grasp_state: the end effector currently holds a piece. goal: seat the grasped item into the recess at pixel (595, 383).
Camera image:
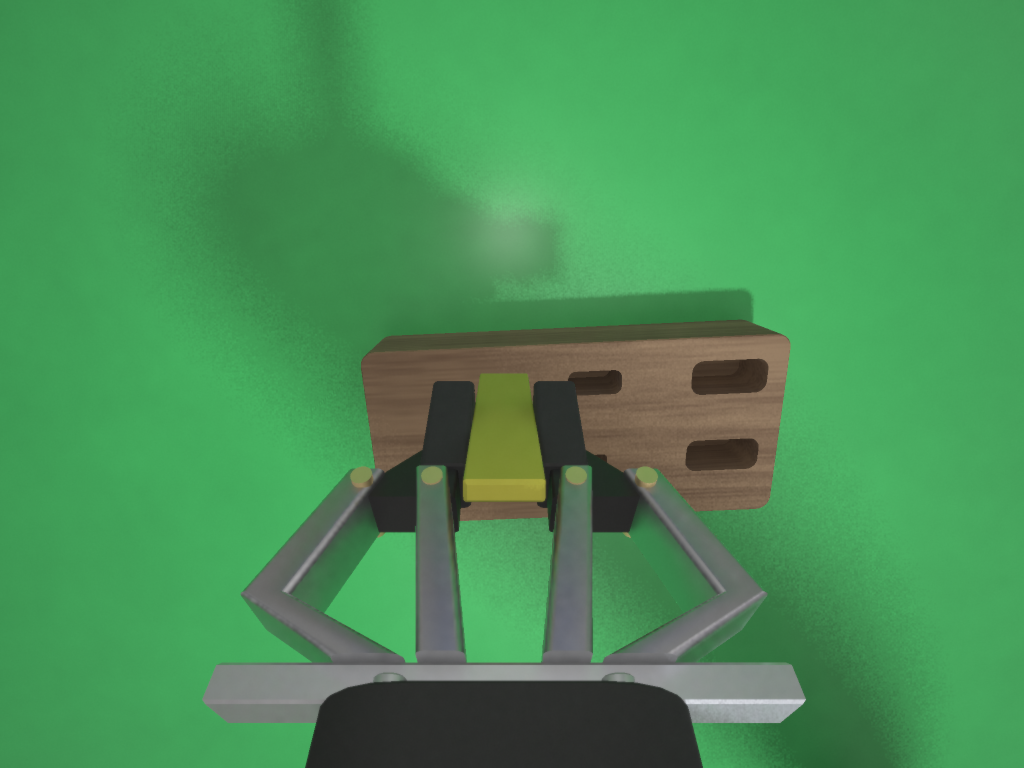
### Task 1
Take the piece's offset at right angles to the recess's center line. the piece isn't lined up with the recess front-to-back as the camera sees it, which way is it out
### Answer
forward, toward the camera
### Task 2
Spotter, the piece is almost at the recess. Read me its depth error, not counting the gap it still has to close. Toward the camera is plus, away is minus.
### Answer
+19 mm
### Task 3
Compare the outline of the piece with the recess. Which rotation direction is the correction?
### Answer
Counterclockwise
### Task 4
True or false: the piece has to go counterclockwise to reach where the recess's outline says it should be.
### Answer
True.
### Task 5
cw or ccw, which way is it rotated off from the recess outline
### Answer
cw
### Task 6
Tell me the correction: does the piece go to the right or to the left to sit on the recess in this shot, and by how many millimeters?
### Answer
To the right, 30 millimeters
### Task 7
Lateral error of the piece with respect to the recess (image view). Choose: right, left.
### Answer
Left
